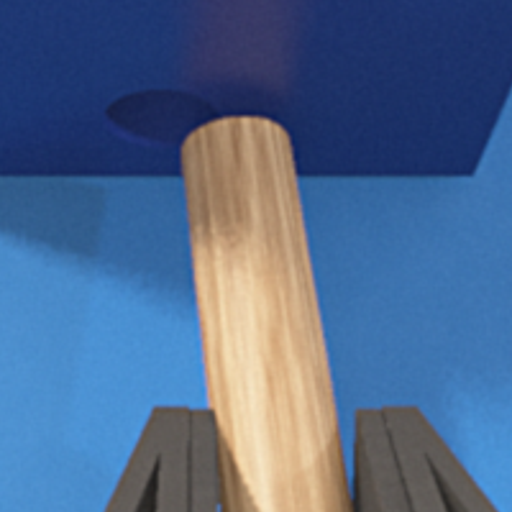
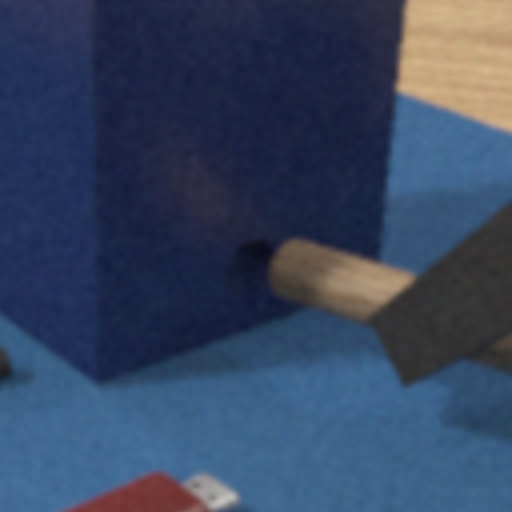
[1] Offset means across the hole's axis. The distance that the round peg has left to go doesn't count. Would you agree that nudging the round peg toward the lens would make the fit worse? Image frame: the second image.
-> No
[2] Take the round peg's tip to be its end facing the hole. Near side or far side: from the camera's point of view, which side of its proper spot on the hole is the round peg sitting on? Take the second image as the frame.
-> Far side
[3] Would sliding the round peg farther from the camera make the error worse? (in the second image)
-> Yes
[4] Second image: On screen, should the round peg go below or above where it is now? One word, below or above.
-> below
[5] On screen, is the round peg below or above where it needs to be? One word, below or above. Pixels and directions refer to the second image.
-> above
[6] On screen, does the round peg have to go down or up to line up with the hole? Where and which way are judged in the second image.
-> Down
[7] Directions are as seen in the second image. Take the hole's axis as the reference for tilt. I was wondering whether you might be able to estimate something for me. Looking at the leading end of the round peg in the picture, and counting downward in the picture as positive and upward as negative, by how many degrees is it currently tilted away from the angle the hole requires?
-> +8°
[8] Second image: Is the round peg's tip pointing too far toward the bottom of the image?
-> Yes
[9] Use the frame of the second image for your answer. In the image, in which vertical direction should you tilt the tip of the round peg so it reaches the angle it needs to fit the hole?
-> Up
